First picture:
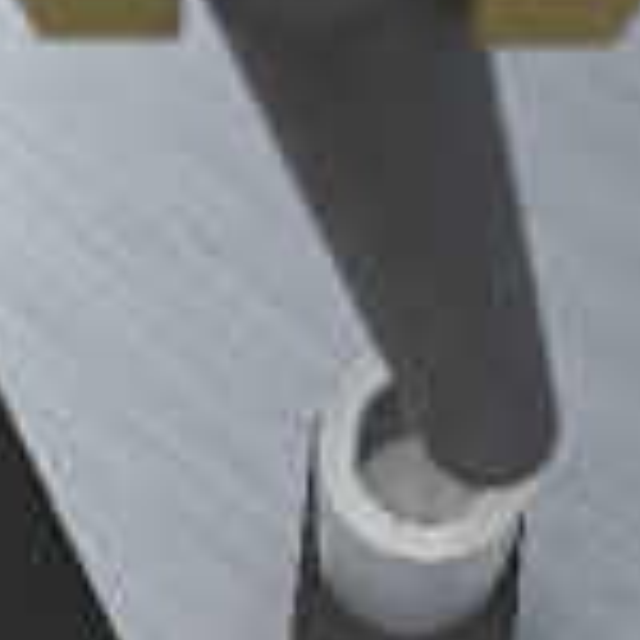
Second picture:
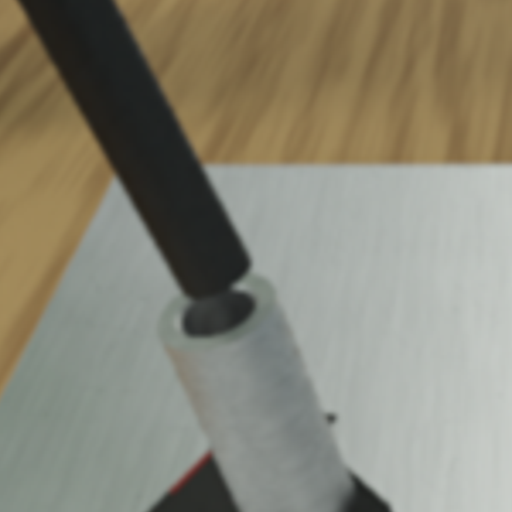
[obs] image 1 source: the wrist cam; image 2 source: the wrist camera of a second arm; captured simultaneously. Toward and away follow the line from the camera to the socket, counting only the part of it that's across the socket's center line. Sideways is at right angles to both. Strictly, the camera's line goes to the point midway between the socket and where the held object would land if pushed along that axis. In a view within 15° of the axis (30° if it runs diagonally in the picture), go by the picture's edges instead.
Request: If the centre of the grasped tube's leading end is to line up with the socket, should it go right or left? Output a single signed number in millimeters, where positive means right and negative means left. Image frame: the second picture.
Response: -2.4
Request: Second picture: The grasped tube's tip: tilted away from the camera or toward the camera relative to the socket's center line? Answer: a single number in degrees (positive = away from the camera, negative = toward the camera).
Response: -6
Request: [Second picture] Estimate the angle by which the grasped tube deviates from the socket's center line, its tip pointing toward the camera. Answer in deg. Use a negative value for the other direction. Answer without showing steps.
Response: 6
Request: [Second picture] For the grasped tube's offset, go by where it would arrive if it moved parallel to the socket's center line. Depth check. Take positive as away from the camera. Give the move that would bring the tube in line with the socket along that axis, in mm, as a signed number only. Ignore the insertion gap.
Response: +5.0
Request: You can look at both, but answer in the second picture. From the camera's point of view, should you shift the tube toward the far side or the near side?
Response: The far side
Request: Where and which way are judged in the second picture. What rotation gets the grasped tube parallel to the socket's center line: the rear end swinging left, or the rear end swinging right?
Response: Right
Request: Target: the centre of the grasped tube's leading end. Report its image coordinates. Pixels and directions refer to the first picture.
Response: (490, 420)
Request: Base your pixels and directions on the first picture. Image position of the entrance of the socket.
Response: (428, 446)
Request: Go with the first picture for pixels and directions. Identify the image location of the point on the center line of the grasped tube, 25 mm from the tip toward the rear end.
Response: (473, 367)
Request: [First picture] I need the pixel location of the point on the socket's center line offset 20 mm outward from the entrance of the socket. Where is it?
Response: (436, 398)
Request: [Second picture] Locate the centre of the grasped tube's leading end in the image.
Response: (216, 275)
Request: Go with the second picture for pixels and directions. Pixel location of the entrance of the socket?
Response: (216, 310)
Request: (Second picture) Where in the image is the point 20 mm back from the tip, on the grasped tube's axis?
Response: (163, 177)
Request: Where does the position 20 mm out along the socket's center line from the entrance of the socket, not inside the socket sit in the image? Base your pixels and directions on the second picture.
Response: (176, 218)
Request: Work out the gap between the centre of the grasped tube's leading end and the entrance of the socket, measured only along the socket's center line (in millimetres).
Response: 9.8
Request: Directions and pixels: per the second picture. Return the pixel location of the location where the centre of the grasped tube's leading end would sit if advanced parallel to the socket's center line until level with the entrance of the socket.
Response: (235, 320)
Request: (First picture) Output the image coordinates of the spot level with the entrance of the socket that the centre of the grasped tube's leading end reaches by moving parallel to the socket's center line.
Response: (484, 442)
